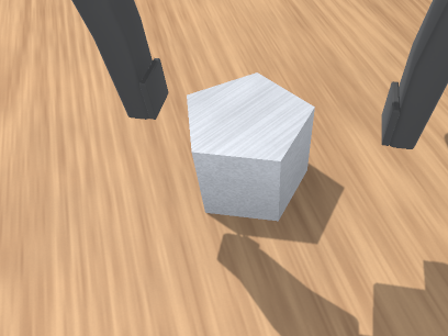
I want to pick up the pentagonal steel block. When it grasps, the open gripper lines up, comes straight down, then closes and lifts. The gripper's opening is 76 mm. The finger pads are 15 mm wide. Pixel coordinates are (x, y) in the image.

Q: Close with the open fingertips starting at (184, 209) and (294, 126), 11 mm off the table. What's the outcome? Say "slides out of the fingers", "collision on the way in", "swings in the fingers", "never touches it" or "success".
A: success
